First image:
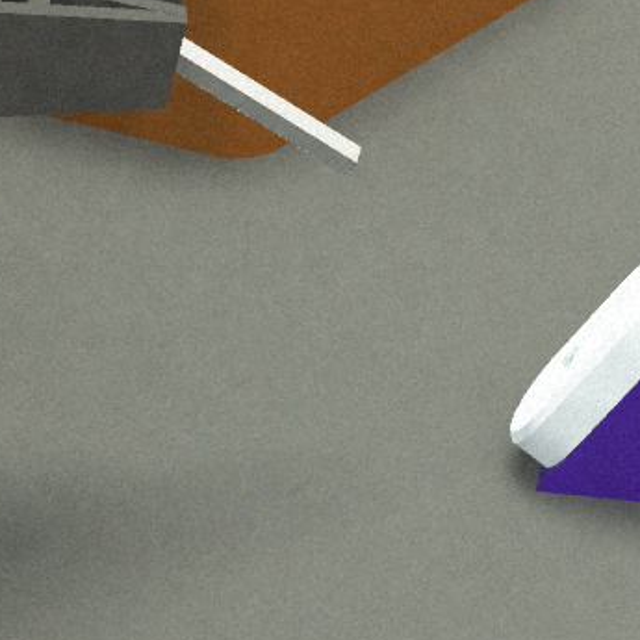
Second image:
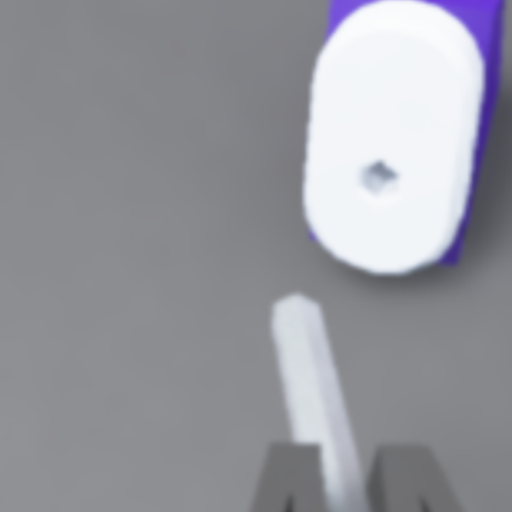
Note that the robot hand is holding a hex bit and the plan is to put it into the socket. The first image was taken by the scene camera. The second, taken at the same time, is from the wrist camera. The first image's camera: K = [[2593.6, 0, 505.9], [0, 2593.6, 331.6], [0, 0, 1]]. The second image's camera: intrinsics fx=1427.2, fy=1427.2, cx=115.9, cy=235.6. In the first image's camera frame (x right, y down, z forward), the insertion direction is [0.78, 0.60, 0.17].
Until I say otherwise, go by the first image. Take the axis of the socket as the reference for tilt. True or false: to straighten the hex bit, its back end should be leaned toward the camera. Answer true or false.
false

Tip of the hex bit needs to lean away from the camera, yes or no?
No

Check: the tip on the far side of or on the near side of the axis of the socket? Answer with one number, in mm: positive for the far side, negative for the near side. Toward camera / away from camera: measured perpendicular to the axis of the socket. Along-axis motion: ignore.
-1.8

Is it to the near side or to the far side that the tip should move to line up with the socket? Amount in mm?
far side, 1.8 mm

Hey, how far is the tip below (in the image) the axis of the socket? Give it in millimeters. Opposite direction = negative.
-4.5

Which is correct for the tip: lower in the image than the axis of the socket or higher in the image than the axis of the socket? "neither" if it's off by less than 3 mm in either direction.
higher

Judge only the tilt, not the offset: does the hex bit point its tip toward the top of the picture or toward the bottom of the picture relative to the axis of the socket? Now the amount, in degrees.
up, 5 degrees
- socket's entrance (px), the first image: [565, 362]
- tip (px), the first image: [351, 160]
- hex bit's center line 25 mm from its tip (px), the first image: [213, 75]
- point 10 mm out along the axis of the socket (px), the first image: [512, 322]
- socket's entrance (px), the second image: [379, 182]
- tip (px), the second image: [295, 314]
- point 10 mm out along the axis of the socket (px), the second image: [362, 215]
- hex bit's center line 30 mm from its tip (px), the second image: [332, 482]
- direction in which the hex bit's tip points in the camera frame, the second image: [0.01, -0.43, 0.90]
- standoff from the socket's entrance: 43.7 mm
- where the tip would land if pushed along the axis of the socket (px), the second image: [380, 149]
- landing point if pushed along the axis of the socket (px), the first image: [585, 340]

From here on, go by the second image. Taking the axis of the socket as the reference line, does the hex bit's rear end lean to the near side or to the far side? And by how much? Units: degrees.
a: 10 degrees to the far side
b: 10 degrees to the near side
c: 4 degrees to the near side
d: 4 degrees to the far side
b

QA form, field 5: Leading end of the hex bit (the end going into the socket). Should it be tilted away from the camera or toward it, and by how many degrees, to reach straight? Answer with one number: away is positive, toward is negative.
-10°
